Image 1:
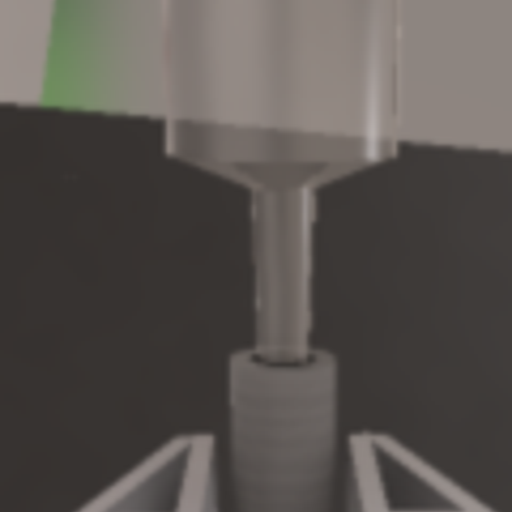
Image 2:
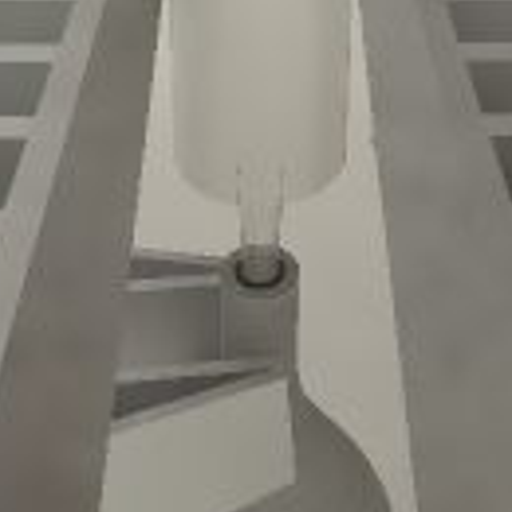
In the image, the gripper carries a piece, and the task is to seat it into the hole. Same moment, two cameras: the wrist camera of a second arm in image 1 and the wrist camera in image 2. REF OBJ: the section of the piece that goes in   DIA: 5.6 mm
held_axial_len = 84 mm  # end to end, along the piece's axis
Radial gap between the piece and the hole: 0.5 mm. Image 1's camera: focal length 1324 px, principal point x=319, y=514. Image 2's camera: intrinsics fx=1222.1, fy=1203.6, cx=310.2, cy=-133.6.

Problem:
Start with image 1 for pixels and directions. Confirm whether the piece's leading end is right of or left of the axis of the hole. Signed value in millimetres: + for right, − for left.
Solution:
0
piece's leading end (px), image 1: x=283, y=357
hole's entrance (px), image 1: x=283, y=358
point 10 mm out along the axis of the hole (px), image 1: x=282, y=249
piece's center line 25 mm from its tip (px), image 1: x=282, y=72
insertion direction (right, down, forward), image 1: [-0.01, 0.94, 0.34]
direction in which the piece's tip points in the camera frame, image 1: [-0.01, 0.94, 0.34]
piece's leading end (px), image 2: x=259, y=269
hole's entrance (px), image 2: x=259, y=270
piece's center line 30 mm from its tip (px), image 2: x=260, y=67
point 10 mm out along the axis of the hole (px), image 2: x=260, y=207
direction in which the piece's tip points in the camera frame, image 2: [-0.02, 0.91, 0.41]
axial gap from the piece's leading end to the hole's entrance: 0 mm
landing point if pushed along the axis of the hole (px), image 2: x=259, y=270
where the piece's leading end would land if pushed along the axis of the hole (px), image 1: x=283, y=358
